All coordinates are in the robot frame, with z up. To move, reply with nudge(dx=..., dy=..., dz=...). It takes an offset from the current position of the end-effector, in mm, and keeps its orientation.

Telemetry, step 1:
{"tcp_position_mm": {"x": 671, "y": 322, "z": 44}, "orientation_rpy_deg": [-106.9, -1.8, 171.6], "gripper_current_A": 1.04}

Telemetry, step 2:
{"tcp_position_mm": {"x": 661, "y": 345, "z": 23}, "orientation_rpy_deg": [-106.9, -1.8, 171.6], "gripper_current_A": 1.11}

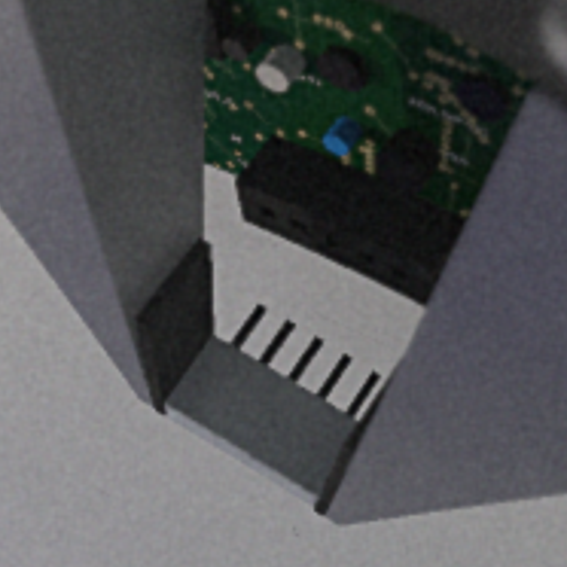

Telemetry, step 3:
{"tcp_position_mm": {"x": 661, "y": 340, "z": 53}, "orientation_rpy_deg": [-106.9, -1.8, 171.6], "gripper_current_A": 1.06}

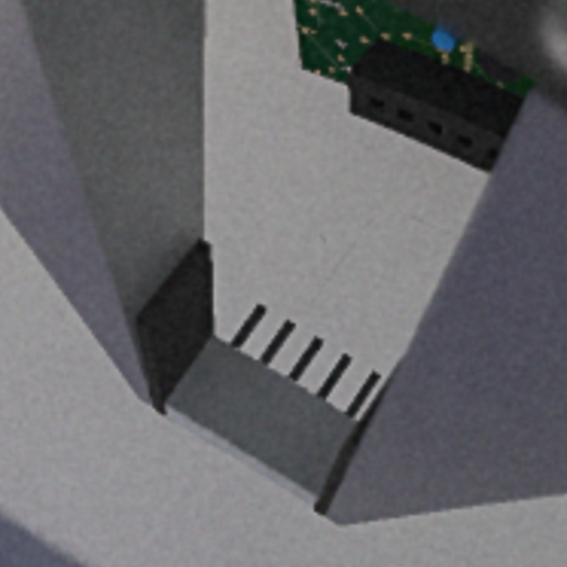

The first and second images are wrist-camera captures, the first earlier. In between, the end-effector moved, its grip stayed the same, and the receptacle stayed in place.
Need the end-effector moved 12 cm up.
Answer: nudge(dx=0, dy=0, dz=120)
